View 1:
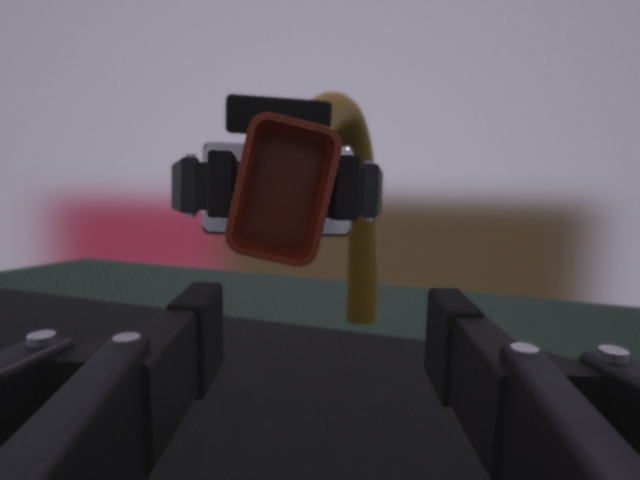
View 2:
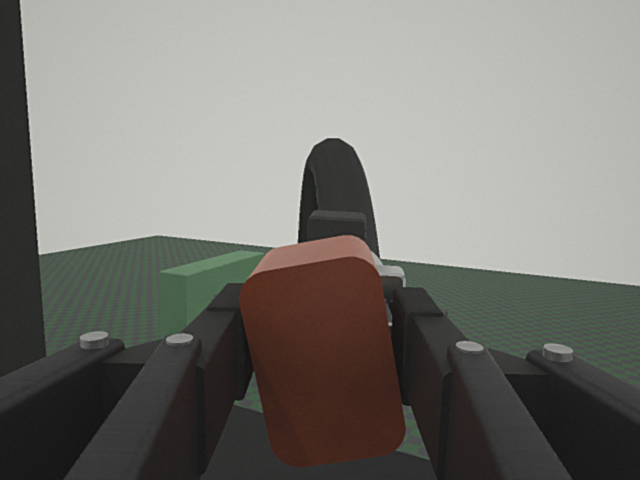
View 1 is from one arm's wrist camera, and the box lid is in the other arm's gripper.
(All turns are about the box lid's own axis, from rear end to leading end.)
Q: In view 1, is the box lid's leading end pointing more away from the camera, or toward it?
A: Toward
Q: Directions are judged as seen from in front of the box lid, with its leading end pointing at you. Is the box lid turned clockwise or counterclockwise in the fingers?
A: Clockwise
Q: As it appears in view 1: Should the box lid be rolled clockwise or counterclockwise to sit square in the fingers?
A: Counterclockwise
